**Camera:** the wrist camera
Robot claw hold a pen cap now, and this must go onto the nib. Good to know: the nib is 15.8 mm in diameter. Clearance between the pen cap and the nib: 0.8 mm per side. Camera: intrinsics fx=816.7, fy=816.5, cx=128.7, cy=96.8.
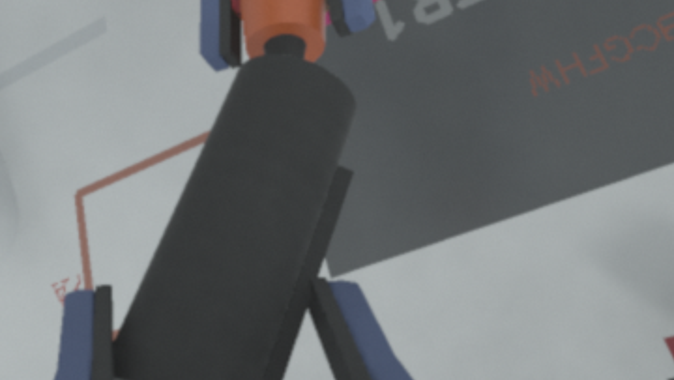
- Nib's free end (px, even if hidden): [286, 79]
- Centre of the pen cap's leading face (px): [295, 94]
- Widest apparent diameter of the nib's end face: 27 px
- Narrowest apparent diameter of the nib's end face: 16 px
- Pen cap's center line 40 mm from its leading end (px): [208, 308]
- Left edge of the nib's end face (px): [273, 80]
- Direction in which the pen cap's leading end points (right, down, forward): [0.41, -0.77, 0.49]
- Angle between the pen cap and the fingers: 45 degrees
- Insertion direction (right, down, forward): [0.06, -0.82, 0.57]
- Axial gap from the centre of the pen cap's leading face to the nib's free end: 7.2 mm
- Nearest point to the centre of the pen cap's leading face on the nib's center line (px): [288, 112]
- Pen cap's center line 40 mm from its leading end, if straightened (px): [311, 328]
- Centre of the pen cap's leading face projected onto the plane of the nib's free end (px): [293, 60]
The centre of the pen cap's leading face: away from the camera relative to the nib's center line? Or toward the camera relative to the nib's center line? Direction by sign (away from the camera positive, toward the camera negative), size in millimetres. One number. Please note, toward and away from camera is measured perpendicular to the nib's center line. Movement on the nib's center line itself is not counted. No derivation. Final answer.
-5.4
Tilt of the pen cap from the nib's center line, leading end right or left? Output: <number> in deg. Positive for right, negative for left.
21
